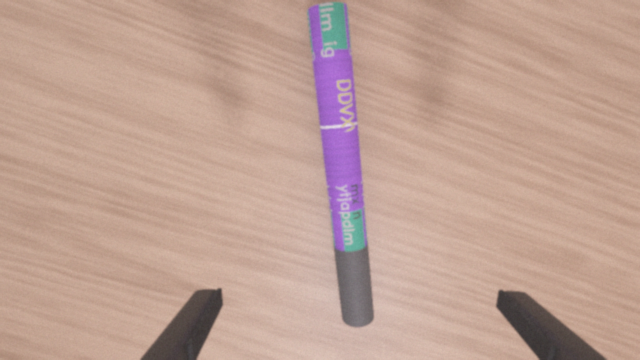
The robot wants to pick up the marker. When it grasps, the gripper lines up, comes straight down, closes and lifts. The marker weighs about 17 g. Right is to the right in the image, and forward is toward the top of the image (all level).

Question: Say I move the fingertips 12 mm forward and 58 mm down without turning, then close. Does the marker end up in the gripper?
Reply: Yes.

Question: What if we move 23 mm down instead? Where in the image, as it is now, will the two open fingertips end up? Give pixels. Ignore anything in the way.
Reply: (242, 257) and (462, 258)

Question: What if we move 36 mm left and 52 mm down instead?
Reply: (178, 224) and (352, 224)

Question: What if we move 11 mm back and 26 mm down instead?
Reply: (247, 279) and (454, 280)
